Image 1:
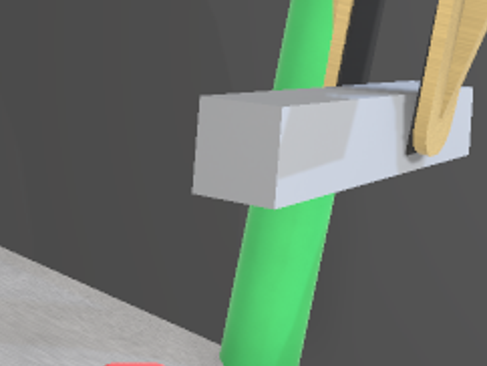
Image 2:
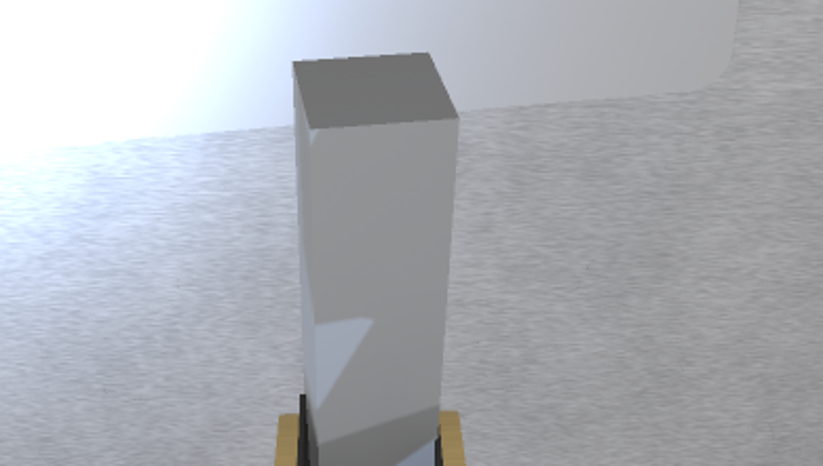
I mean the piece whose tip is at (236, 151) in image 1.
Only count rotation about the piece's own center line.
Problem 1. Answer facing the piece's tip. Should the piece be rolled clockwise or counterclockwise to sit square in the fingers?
clockwise
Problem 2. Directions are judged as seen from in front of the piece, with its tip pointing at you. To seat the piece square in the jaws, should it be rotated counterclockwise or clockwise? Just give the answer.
clockwise
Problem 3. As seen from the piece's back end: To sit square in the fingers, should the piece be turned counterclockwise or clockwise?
counterclockwise
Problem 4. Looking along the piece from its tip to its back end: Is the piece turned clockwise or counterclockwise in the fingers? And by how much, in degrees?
counterclockwise, 9 degrees
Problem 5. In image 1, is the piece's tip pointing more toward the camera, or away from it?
toward
